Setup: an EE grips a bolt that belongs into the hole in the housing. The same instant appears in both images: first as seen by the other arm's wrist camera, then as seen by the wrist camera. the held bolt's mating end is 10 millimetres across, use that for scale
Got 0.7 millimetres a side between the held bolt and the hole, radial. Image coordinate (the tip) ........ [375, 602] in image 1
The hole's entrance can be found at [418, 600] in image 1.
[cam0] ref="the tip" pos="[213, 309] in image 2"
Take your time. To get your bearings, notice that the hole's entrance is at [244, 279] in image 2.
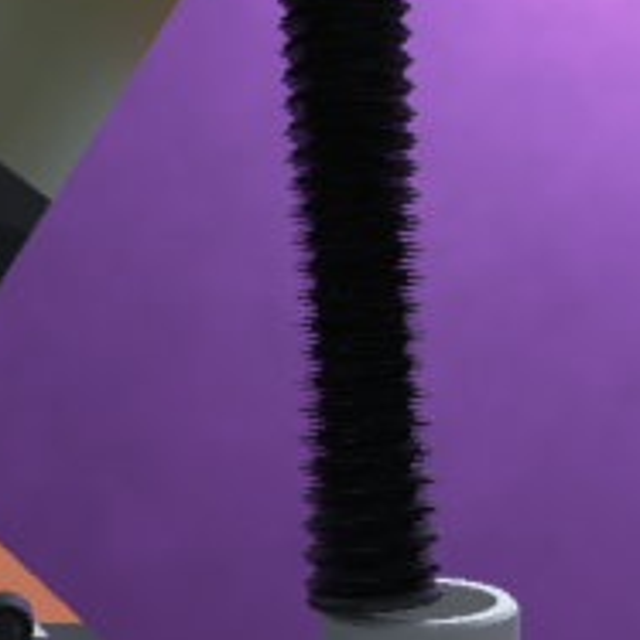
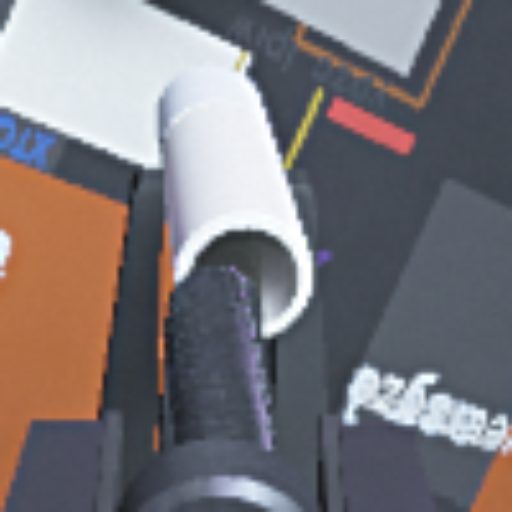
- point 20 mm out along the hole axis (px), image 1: [418, 319]
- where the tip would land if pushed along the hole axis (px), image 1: [375, 611]
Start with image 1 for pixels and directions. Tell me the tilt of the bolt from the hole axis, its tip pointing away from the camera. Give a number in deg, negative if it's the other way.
-5
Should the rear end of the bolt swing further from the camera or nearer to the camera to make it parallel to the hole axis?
nearer
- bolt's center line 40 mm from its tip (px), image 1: [346, 40]
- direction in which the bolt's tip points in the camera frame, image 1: [0.06, 0.99, -0.15]
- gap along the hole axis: 0.06 cm
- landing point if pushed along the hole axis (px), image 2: [213, 307]
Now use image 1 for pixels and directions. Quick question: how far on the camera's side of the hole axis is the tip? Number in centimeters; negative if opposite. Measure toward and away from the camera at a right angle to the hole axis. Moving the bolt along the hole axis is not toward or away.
0.31
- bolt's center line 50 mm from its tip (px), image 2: [217, 488]
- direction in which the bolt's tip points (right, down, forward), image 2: [-0.03, -0.26, 0.96]
